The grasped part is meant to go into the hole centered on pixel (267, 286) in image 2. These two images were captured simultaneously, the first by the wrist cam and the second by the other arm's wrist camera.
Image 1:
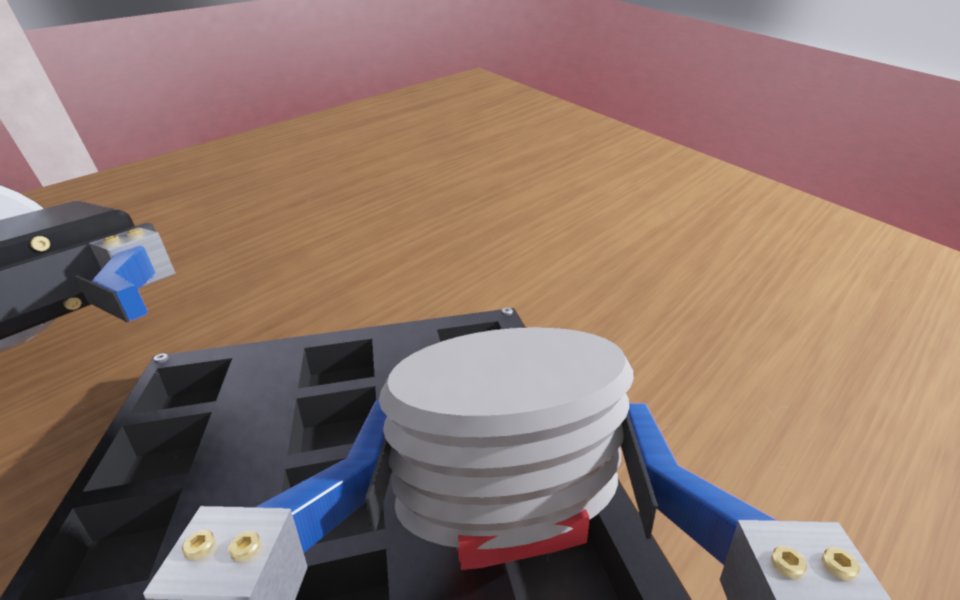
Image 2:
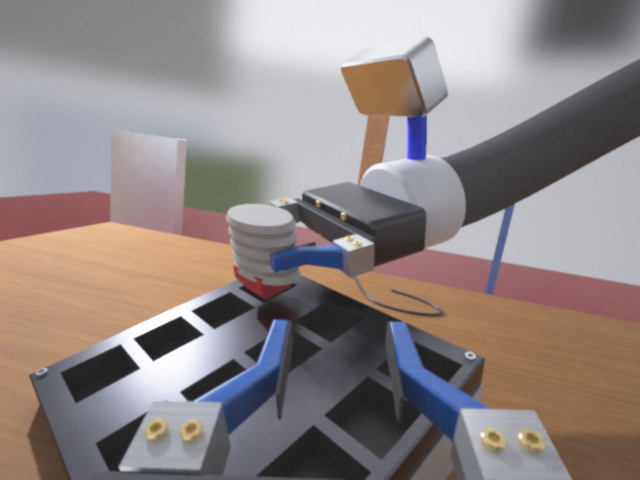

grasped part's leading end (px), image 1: (508, 526)
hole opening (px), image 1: (563, 560)
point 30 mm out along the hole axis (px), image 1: (570, 481)
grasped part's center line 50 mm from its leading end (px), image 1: (509, 377)
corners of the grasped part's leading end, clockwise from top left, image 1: (466, 504), (532, 491), (555, 551), (480, 567)
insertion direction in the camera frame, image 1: [0.02, 0.89, 0.46]
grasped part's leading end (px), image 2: (268, 288)
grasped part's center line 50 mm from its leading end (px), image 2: (259, 218)
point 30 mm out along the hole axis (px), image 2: (262, 248)
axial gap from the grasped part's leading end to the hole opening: 7.5 mm
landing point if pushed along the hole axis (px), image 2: (270, 297)
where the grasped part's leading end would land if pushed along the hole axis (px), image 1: (508, 544)
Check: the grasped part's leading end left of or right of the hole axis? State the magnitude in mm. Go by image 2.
right, 0.5 mm
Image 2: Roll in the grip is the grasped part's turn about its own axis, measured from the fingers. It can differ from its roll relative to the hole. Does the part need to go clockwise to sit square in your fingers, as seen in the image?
Yes
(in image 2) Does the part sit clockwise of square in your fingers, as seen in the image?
No
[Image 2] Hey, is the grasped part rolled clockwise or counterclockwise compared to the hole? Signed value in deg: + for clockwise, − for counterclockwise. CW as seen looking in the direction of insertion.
1
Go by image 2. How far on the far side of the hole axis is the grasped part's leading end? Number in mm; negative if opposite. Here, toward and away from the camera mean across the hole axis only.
-15.4
